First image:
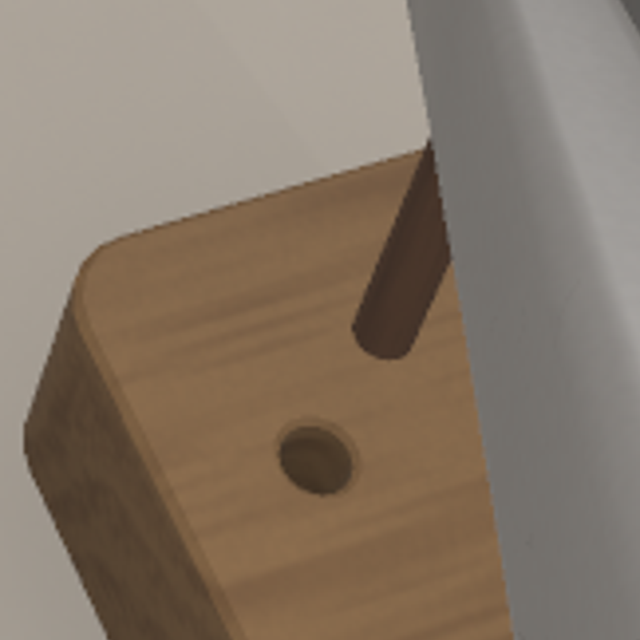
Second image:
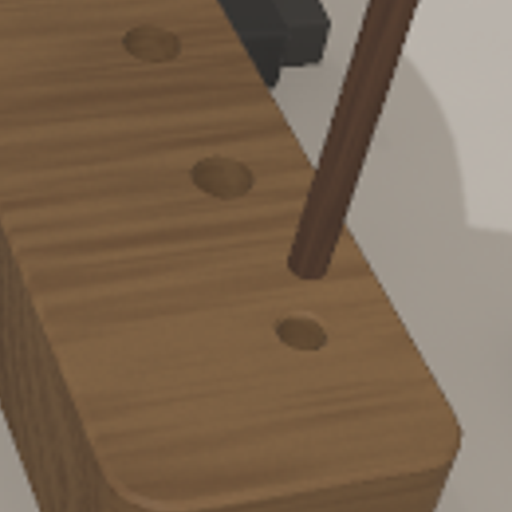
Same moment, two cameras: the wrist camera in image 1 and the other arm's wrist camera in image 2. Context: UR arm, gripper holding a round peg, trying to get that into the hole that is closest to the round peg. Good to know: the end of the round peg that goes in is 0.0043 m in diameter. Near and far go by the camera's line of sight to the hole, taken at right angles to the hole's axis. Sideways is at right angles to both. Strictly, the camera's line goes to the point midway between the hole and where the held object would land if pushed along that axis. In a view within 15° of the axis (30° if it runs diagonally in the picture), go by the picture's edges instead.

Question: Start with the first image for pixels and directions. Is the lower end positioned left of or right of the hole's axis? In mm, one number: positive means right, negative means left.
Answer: 0.1
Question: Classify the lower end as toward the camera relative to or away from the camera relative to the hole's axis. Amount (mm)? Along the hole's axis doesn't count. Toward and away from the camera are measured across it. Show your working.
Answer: The first image: lower end at (381,336), hole at (317,457)
The second image: lower end at (306,268), hole at (303,330)
Let g be the gap along the axis, d the offset away from the first image's camera, and s the offset to the right in the first image
s ≈ 0.1 mm
In the first image it looks 9.4 mm out along the axis: 0.51 g + 0.86 d = 9.4
In the second image it looks 6.2 mm out along the axis: 0.73 g - 0.64 d + 0.23 s = 6.2
Solving: g = 11.9 mm, d = 3.9 mm
Final answer: away, 3.9 mm
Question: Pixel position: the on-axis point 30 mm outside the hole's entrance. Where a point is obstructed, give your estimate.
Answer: (429,243)
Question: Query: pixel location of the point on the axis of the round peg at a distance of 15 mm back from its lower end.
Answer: (432,218)
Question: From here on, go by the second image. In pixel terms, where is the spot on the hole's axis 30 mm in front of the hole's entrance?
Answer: (365,111)
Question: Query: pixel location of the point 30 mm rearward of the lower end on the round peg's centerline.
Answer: (382,35)
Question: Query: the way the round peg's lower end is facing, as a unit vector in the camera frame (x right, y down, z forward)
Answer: [-0.11, 0.64, 0.76]
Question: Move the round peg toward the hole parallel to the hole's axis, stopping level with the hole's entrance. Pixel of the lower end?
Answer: (284,349)
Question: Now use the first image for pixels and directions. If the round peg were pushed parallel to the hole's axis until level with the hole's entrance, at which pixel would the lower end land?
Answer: (340,416)
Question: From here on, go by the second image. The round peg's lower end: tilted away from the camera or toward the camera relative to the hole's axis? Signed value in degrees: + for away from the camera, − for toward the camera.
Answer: 1
